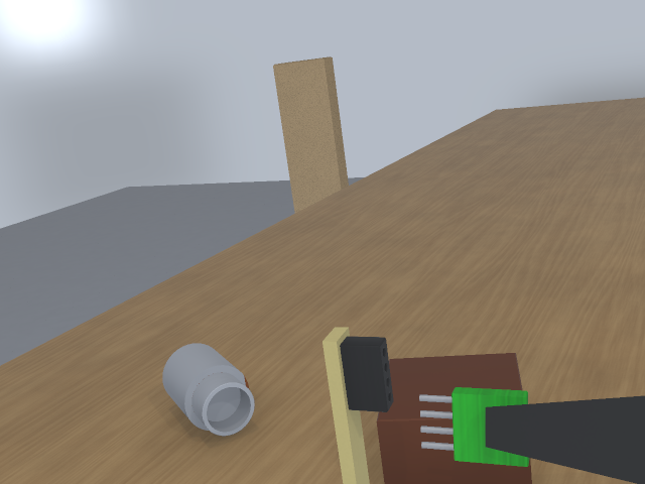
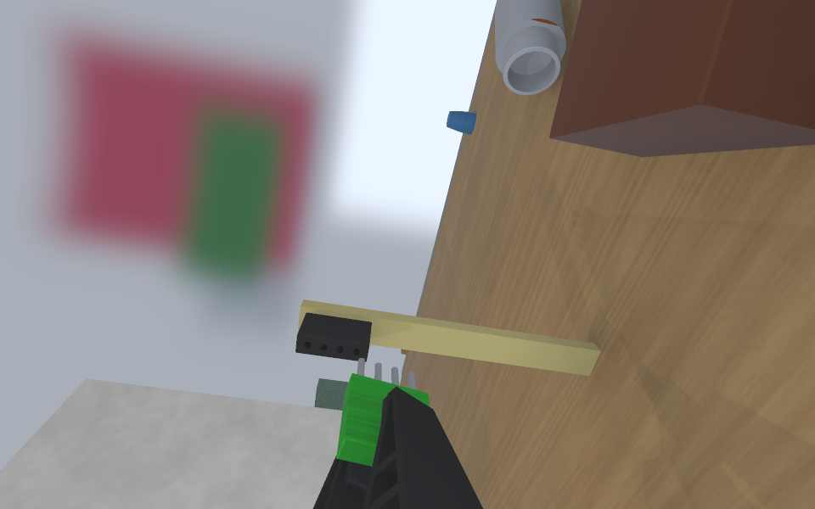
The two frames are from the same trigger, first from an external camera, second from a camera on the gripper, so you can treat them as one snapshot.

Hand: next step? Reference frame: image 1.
Tilt the held pin connector's back end 3° closer to the camera, pivoting on its leading end. Roll it 10° counterclockwise, as seen from its back end. Move the held pin connector 1.36 cm up in the image and 1.03 cm closer to the camera. Then guide it straight in.

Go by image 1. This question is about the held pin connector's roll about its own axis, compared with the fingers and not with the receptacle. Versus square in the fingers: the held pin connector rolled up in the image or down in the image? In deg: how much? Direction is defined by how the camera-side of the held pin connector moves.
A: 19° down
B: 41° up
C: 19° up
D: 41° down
A
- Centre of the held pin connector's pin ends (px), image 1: [421, 421]
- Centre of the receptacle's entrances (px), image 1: [387, 374]
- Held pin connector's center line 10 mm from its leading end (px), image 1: [453, 423]
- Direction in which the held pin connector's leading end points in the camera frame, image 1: [-0.94, 0.02, 0.34]
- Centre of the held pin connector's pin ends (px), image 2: [386, 367]
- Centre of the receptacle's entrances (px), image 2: [332, 348]
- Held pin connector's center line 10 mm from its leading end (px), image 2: [386, 390]
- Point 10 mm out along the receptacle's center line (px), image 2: [327, 369]
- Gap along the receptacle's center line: 0.85 cm
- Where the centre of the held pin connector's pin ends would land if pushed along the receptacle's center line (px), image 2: [387, 350]
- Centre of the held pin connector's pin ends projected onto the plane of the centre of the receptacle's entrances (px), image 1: [395, 419]

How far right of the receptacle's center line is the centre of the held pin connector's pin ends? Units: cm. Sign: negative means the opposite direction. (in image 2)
1.69

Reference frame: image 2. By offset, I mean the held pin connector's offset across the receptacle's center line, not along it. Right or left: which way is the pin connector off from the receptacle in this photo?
It's off to the right.
